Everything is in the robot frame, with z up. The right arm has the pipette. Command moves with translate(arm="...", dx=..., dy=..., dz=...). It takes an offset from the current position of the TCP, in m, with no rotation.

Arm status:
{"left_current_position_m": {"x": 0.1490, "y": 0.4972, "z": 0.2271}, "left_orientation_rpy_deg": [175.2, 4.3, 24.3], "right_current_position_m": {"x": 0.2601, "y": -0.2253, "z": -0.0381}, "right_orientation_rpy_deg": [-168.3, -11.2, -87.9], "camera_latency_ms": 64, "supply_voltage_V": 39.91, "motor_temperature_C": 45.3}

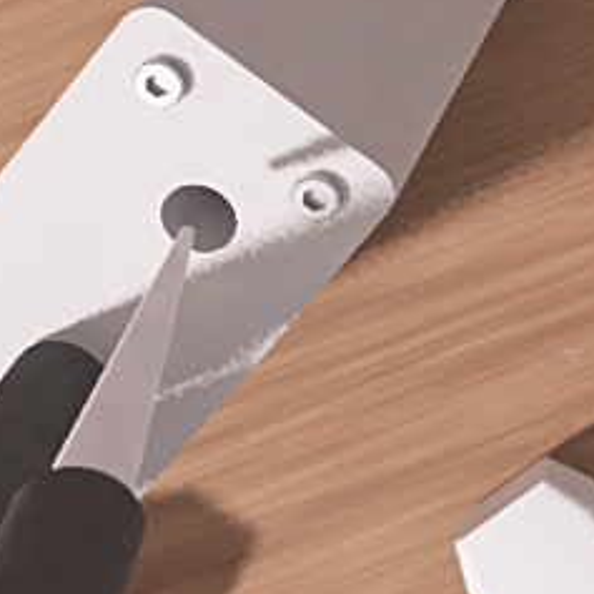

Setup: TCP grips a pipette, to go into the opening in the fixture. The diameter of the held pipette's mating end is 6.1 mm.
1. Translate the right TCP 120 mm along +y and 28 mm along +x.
translate(arm="right", dx=0.0280, dy=0.1200, dz=0.0000)
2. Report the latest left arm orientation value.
[175.2, 4.3, 24.3]
